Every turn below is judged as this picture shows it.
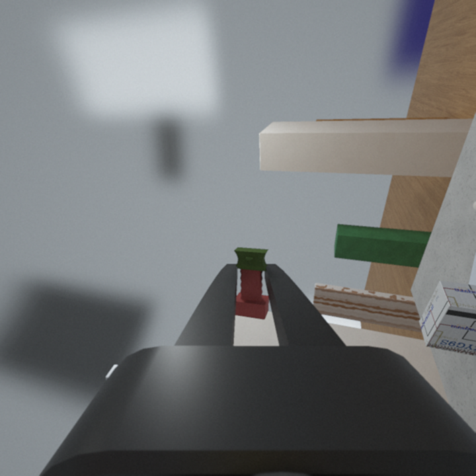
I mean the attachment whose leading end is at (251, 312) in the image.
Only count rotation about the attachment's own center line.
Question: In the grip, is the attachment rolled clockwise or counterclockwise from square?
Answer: Clockwise
